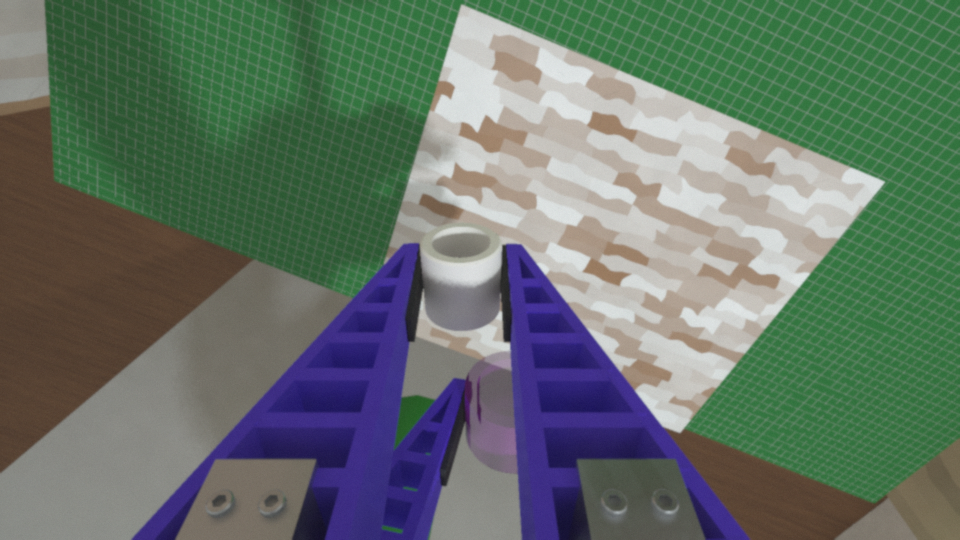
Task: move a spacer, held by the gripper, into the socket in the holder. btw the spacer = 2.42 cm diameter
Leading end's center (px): (462, 306)
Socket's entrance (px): (514, 386)
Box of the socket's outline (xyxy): [477, 358, 552, 417]
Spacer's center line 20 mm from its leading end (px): (461, 254)
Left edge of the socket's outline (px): (477, 385)
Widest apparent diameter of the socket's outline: 76 px
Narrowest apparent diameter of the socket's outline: 58 px
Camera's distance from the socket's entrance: 16.6 cm
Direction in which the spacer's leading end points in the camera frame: [-0.01, 0.82, 0.57]
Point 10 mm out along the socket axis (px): (516, 364)
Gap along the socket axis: 24 mm
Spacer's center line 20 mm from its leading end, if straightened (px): (461, 254)
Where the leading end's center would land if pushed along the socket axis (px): (463, 359)
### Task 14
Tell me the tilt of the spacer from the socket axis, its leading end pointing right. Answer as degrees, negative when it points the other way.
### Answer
0
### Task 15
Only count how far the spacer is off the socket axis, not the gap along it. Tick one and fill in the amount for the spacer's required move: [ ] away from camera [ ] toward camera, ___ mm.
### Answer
Toward camera, 12 mm
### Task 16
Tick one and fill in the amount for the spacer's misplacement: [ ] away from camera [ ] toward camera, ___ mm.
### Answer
Away from camera, 12 mm
